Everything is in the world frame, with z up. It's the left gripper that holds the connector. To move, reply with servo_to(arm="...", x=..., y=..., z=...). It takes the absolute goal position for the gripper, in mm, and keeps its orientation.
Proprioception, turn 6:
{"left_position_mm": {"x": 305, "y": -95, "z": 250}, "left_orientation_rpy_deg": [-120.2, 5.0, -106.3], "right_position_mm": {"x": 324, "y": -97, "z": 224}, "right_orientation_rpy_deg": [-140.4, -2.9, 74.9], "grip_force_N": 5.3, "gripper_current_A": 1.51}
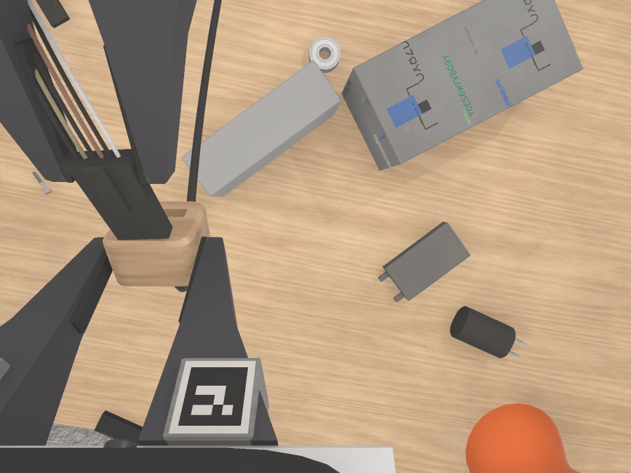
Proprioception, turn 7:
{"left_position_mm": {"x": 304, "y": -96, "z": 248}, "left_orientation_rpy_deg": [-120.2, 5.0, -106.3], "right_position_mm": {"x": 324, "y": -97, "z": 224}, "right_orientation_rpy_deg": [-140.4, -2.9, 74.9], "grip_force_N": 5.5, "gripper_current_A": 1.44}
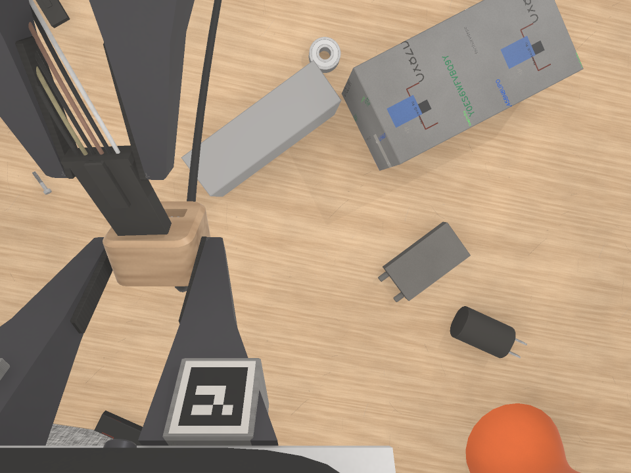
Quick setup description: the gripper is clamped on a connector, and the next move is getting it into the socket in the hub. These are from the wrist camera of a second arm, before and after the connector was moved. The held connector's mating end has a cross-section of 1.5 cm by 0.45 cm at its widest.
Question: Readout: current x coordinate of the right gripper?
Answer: 324

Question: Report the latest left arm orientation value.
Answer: [-120.2, 5.0, -106.3]
